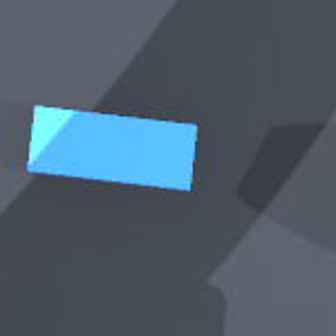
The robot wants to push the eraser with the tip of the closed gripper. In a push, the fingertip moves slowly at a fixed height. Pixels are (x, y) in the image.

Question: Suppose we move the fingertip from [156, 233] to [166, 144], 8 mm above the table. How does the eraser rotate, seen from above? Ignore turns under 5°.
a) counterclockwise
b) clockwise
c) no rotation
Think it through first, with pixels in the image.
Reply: In the image, it goes mostly up.
The center of mass is at [111, 149].
The push's line passes right of the center of mass.
Pushing up, right of the center of mass, turns it counterclockwise.
Answer: a
